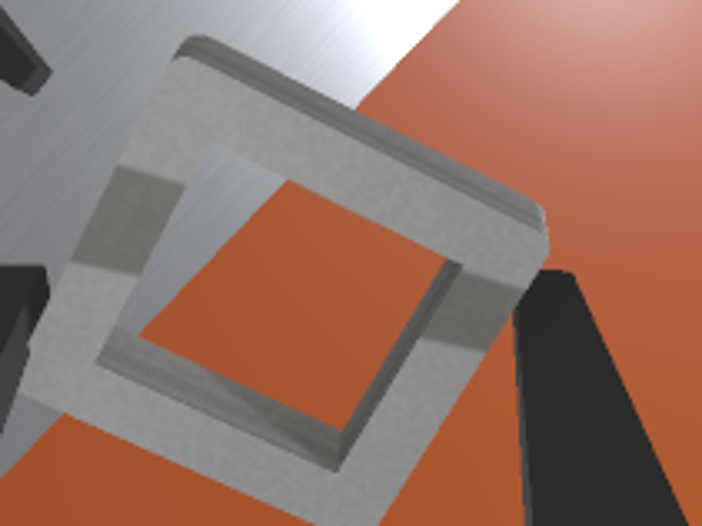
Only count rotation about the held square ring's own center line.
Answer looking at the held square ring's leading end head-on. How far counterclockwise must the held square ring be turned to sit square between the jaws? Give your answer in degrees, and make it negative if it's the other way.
-28.0
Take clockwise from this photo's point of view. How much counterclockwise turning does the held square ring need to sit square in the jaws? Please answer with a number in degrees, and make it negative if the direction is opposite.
28.0
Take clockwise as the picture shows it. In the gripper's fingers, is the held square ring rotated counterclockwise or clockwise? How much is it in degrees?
Clockwise, 28.0°
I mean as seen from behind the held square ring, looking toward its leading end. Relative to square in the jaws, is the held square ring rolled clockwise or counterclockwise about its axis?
Clockwise
